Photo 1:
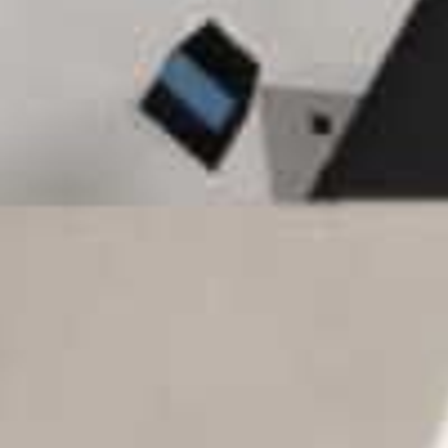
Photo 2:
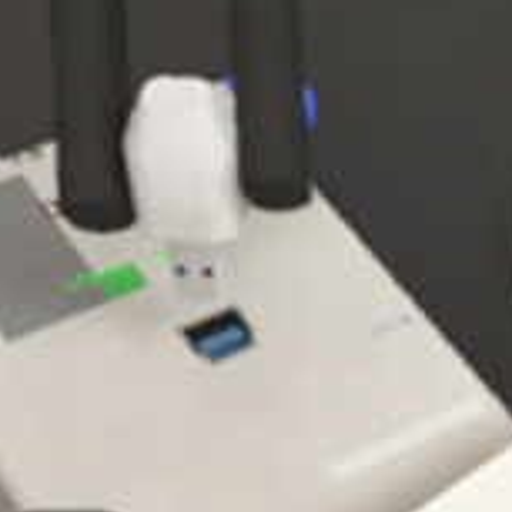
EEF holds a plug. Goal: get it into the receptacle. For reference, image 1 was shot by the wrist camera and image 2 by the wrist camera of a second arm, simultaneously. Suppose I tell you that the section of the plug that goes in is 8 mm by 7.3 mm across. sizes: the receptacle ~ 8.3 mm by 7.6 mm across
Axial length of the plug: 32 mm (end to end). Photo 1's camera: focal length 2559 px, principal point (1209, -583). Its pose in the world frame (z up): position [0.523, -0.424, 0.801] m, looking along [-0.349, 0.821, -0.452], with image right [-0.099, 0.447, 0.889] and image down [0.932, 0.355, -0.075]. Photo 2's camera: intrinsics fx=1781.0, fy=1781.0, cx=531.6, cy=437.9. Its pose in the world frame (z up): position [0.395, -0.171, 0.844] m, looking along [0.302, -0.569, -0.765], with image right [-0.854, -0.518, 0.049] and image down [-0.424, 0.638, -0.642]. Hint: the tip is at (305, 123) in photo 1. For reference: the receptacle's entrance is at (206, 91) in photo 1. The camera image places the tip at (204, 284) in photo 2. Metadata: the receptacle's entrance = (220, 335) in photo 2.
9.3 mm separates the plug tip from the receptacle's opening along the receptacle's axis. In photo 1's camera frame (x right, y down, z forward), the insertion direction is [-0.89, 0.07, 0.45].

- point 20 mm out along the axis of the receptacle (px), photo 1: (431, 105)
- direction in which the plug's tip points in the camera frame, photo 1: [-0.88, 0.05, 0.48]
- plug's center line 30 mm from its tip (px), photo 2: (178, 105)
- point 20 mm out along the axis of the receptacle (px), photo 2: (207, 230)
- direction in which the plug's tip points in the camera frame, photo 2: [-0.03, 0.67, 0.74]
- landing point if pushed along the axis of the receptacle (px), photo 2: (210, 332)
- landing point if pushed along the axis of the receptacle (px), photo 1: (203, 116)
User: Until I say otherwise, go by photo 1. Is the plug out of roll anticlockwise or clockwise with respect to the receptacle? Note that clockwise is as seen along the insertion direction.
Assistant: clockwise
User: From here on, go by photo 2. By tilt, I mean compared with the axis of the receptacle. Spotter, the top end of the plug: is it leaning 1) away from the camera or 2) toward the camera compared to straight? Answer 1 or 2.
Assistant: 1
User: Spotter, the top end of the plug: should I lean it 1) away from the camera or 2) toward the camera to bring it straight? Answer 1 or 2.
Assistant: 2
